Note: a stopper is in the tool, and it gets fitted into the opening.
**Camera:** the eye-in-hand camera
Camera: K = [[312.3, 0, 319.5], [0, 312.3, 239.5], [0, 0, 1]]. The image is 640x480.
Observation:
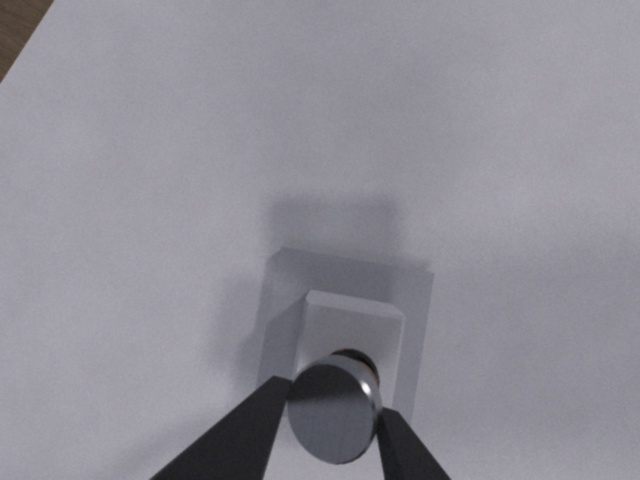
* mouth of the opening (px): (348, 381)
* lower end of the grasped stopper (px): (353, 386)
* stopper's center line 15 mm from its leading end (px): (341, 398)
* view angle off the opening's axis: 22 degrees
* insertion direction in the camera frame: [0.03, 0.05, 1.00]
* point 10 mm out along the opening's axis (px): (350, 391)
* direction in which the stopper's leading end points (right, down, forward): [0.38, 0.14, 0.91]
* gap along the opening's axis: 5.0 mm
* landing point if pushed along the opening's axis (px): (352, 381)
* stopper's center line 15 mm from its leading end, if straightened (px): (356, 403)

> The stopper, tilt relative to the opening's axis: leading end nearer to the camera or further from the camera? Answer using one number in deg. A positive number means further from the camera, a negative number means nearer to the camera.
9

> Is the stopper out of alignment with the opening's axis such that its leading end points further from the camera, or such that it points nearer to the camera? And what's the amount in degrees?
9 degrees further

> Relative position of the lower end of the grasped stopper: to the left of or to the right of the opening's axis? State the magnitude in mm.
1.6 mm right

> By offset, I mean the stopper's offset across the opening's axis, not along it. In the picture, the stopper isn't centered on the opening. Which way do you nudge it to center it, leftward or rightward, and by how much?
Leftward, 1.6 mm

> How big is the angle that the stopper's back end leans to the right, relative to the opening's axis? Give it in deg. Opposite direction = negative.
-19

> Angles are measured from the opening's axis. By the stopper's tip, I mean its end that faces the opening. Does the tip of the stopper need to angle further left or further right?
Further left
